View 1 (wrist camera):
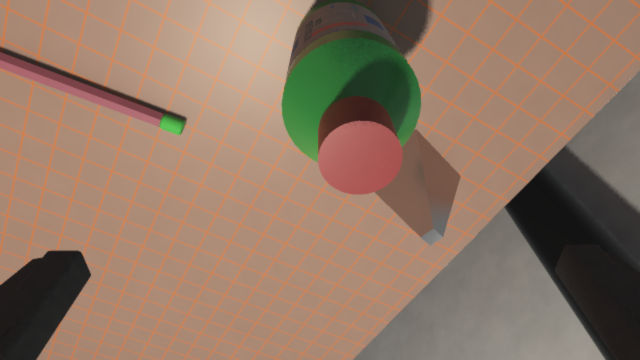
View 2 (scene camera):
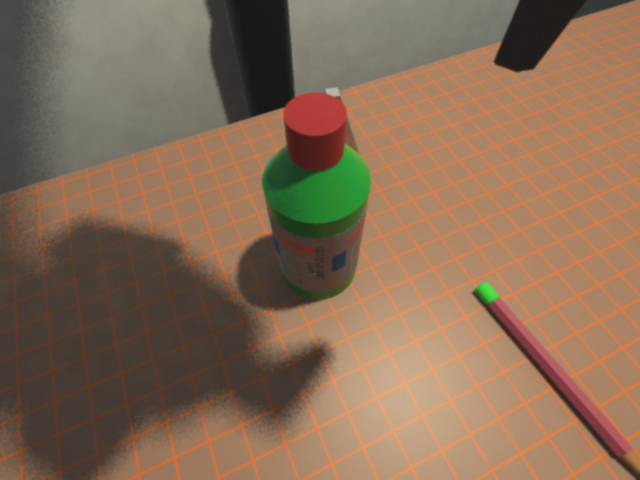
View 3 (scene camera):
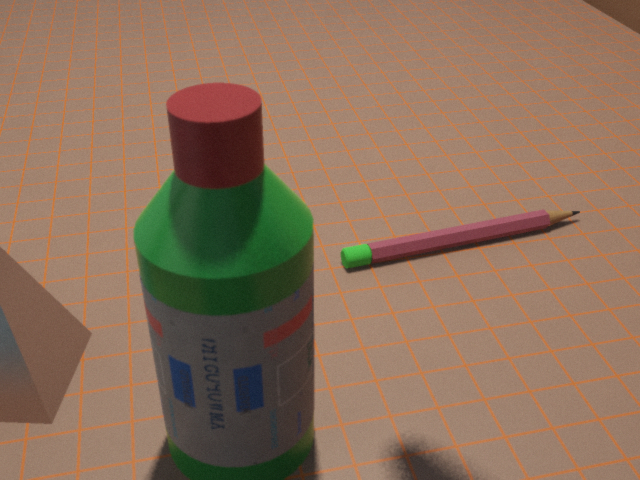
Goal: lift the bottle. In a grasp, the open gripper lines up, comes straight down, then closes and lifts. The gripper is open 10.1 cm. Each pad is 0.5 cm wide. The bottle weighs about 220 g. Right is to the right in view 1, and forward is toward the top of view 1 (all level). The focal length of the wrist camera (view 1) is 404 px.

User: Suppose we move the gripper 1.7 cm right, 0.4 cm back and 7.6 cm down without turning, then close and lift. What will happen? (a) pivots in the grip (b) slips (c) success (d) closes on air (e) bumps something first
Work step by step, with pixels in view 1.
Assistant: Open fingertips: (231, 130) and (497, 127)
Their height above the table: 12.1 cm
Way in: clear.
The fingers overlap it by 2.4 cm from their tips.
Width at the pads: 2.8 cm
Once gripped, the pads press on it head-on.
Weight: about 220 g
Center of mass: (345, 78), 0.0 cm horizontally from the middle of where it's gripped
The pads can hold that.
Answer: c

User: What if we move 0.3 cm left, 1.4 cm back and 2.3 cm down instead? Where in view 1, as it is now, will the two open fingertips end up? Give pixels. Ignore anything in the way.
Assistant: (130, 242) and (491, 238)

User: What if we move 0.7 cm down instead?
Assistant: (103, 240) and (542, 235)

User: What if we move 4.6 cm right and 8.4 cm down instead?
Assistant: (309, 111) and (568, 108)

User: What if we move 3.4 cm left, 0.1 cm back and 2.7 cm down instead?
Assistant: (10, 197) and (381, 193)

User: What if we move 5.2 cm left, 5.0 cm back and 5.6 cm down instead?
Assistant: (64, 257) and (317, 254)

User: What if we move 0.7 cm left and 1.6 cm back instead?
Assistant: (80, 313) and (507, 309)
